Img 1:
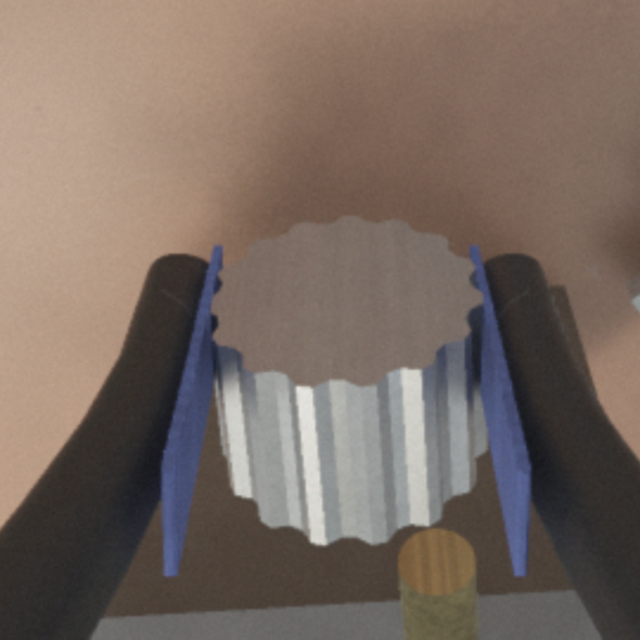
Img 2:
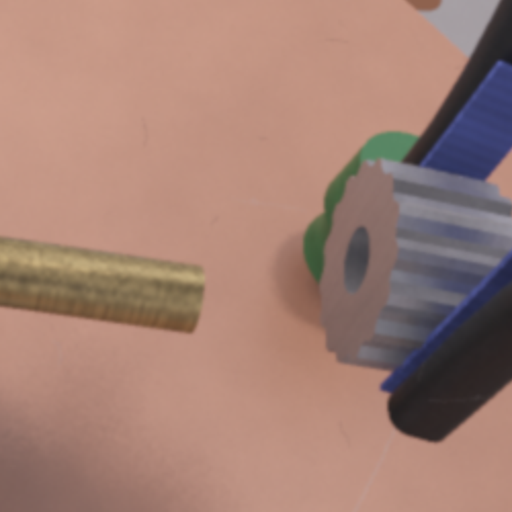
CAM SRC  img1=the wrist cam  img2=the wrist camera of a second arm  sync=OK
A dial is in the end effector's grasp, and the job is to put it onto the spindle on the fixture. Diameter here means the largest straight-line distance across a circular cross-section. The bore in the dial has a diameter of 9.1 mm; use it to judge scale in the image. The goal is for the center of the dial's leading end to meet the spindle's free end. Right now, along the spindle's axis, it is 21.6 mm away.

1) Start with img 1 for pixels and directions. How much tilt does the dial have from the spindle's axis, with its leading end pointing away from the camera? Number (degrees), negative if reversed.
-1
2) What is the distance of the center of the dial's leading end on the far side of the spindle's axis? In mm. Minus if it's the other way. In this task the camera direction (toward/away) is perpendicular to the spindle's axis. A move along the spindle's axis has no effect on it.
-3.3
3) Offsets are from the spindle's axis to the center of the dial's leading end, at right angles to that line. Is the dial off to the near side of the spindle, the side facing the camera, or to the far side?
near
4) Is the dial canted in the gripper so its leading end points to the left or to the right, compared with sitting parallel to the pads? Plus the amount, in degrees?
4 deg right
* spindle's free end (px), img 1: [436, 561]
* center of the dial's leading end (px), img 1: [355, 436]
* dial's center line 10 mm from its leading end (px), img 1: [348, 357]
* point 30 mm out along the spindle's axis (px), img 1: [423, 344]
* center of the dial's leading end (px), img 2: [356, 260]
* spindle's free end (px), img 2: [195, 299]
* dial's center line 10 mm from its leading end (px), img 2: [422, 272]
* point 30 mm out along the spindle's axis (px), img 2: [409, 331]
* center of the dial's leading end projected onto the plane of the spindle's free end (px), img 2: [201, 235]
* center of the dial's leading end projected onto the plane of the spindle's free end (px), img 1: [368, 591]
